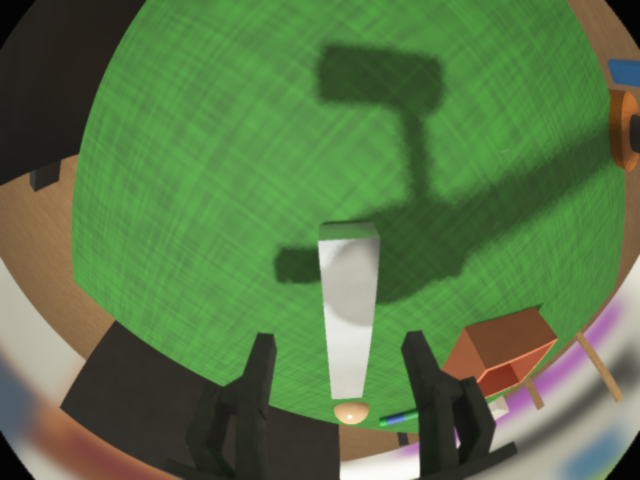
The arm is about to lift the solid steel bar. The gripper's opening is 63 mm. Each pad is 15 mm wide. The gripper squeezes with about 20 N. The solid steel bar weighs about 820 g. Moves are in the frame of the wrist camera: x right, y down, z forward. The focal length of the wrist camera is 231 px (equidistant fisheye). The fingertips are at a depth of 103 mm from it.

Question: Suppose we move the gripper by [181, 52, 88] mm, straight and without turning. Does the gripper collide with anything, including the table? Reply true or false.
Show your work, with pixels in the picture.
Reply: Path of the gripper's tip: [341, 344] to [493, 332]
Height above the table: 50 mm to -6 mm
After 114 mm, a finger hits the tray at [509, 361].
Answer: true

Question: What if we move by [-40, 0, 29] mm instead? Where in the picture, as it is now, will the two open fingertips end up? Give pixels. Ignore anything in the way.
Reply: [223, 318] and [323, 324]

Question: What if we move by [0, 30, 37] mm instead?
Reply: [288, 359] and [380, 358]

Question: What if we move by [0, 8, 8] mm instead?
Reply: [279, 350] and [397, 348]

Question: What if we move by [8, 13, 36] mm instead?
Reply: [298, 337] and [394, 334]

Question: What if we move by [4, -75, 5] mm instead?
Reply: [283, 187] and [411, 190]

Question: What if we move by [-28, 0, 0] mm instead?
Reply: [221, 338] and [347, 344]
